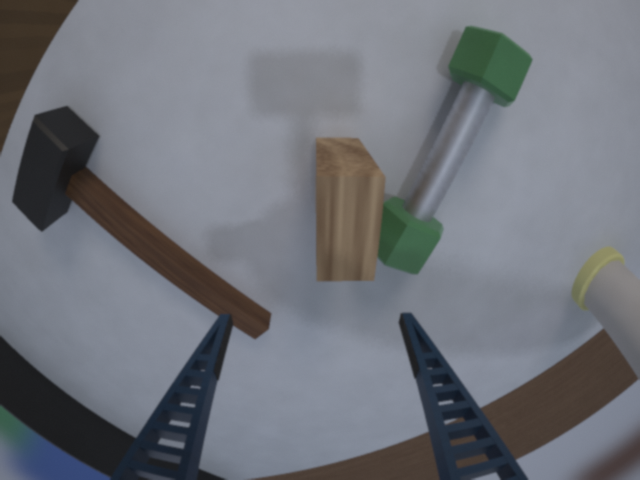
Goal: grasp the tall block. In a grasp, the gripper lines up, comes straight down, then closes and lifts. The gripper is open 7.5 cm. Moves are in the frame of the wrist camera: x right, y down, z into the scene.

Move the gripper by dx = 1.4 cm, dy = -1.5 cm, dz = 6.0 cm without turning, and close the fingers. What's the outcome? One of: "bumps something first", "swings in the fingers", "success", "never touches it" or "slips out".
never touches it

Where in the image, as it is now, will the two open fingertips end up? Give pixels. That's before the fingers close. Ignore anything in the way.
[279, 272] and [397, 270]

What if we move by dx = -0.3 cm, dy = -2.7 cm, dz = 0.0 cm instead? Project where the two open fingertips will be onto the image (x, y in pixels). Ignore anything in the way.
[225, 259] and [395, 258]

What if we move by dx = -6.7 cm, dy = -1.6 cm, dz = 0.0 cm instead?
[112, 278] and [250, 283]

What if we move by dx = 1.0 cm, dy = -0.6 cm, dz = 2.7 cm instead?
[265, 295] and [405, 293]

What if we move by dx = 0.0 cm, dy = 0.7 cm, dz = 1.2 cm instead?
[240, 326] and [392, 325]

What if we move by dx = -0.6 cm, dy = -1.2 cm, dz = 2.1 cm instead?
[232, 286] and [378, 285]

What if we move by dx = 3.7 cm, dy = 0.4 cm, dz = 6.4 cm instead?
[316, 301] and [428, 297]

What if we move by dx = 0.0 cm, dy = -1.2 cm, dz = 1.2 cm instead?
[238, 288] and [394, 287]
